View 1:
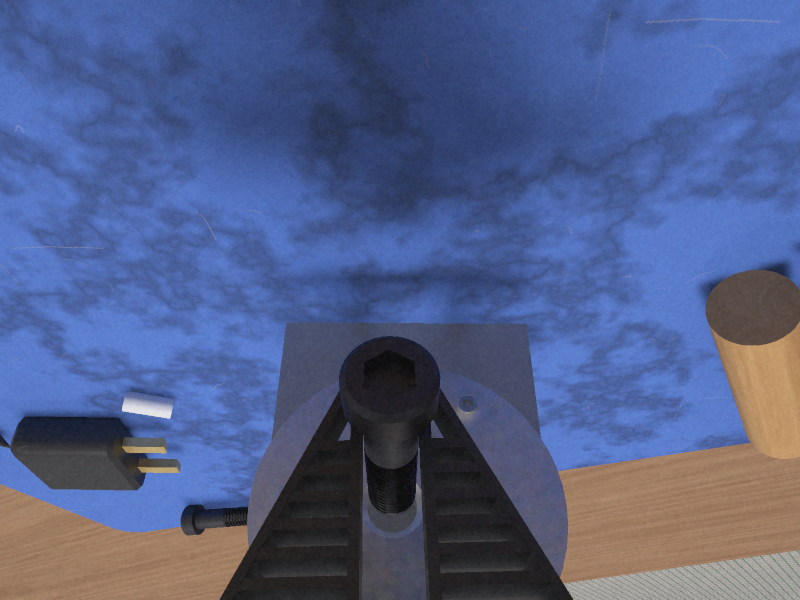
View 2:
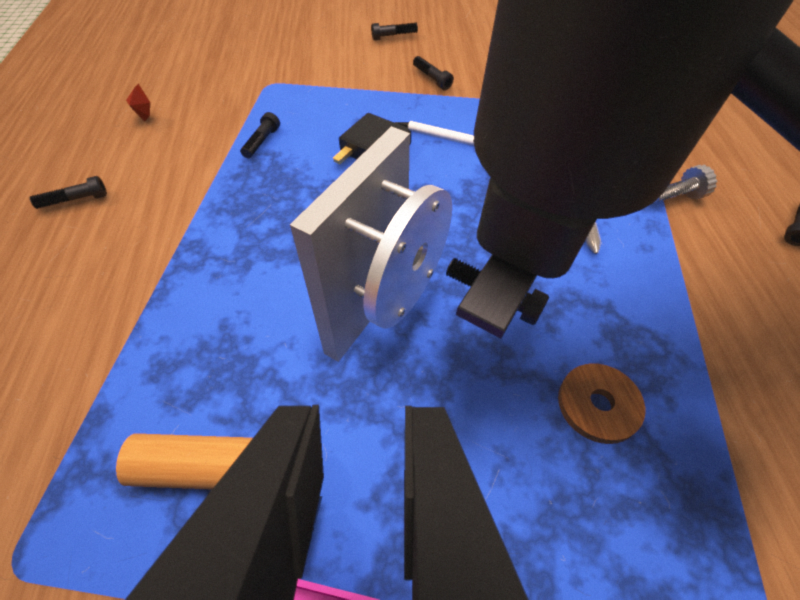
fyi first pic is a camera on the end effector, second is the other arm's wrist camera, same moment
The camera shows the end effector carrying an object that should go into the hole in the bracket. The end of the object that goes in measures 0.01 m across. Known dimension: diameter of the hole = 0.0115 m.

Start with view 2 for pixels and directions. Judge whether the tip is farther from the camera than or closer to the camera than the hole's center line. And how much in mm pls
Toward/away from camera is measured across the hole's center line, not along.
3 mm closer
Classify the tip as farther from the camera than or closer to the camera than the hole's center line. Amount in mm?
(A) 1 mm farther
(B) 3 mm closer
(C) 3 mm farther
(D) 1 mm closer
B
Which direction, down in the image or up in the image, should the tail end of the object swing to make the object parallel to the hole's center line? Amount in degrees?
1° up
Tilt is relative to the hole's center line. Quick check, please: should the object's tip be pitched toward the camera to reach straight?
No
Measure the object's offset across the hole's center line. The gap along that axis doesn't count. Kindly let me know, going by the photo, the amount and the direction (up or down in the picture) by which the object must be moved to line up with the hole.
Down, 2 mm
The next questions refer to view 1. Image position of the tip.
(392, 493)
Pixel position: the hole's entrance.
(392, 505)
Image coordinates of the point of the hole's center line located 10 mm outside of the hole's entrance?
(391, 489)
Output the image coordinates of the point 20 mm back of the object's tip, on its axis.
(391, 451)
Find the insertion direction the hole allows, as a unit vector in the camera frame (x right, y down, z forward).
[0.00, 0.58, 0.81]
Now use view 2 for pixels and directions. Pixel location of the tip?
(450, 266)
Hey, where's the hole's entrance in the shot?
(420, 256)
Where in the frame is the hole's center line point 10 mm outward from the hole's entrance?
(437, 264)
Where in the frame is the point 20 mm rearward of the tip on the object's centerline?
(488, 284)
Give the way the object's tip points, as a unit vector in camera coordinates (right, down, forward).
[-0.85, -0.45, 0.28]
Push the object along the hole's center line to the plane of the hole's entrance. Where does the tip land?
(420, 252)
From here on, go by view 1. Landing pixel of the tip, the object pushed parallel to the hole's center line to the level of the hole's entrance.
(392, 519)
